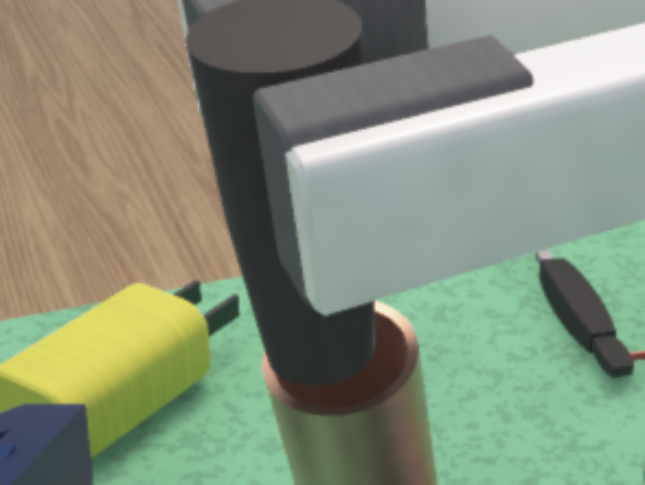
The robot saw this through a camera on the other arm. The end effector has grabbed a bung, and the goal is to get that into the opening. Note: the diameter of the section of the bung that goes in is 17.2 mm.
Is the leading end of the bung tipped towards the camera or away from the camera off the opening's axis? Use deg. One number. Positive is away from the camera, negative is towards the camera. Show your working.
If it were straight, the bung would be seen about 43° from end-on
It's seen about 51° from end-on
Its tail end leans 51 - 43 = 8° away from the camera, so its leading end points towards the camera
So: -8
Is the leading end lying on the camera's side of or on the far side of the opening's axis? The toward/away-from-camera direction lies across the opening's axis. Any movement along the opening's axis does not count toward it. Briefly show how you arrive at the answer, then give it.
Leading end at [320, 349], opening at [340, 354]
Gap along the axis ≈ 4.6 mm
Pushed straight in, it lands at [326, 373]
Its miss has a component of 15.3 px towards the camera
Scale that way ≈ 5.7 px/mm
Offset = 15.3 / 5.7 = 2.7 mm
So: camera's side
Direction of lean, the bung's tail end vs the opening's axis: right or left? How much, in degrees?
3° right
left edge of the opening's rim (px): [273, 369]
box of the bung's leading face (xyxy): [267, 316, 374, 385]
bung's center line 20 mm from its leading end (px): [301, 217]
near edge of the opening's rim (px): [351, 405]
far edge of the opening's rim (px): [329, 308]
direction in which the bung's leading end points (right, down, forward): [0.03, 0.77, 0.64]
